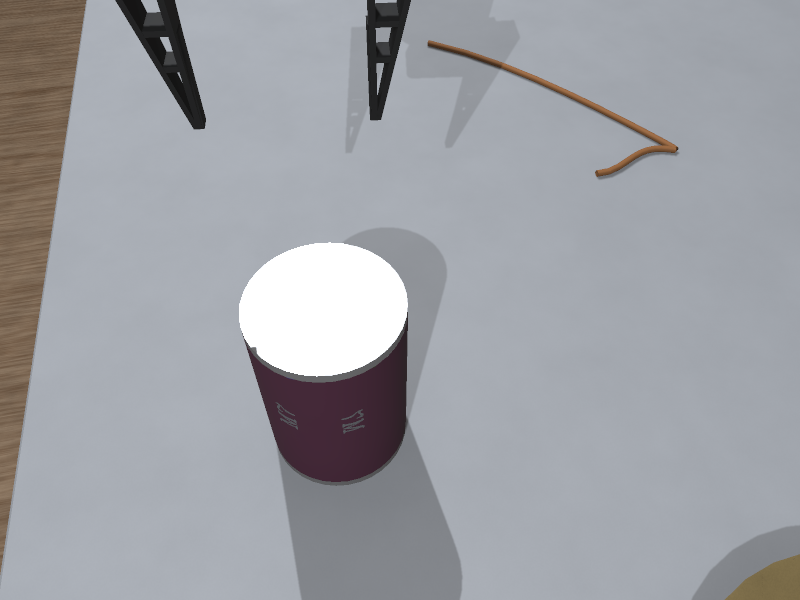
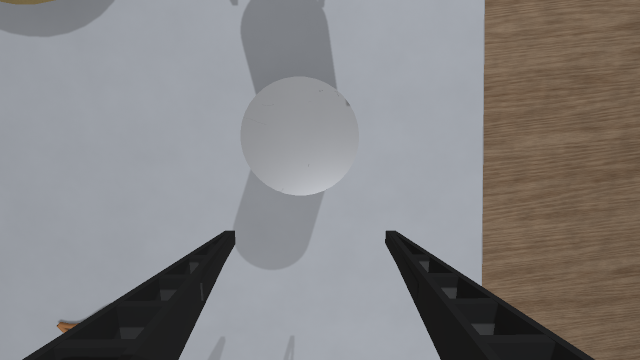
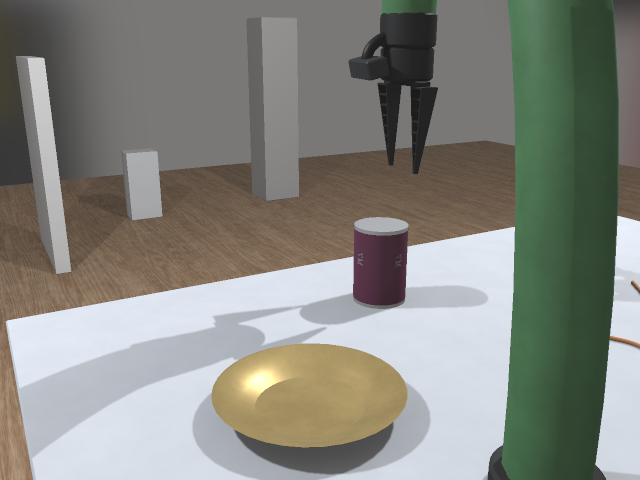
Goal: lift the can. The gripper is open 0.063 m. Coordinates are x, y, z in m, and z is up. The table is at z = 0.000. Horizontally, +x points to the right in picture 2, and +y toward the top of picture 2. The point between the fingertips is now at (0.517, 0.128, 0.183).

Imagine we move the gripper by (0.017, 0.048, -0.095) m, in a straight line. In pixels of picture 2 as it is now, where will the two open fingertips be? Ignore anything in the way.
(289, 114) and (381, 115)

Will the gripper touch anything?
Yes

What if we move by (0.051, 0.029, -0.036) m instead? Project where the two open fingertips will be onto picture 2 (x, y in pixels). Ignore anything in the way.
(348, 154) and (469, 154)

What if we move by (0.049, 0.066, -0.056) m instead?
(341, 82) and (454, 84)

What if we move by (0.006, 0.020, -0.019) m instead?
(254, 179) and (389, 180)

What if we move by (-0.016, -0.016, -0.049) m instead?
(229, 229) and (337, 229)

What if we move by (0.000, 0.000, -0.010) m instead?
(240, 228) and (380, 228)

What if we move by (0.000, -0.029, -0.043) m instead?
(256, 253) and (365, 253)

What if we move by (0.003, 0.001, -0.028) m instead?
(254, 212) and (379, 212)

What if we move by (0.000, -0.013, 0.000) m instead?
(237, 266) and (383, 265)
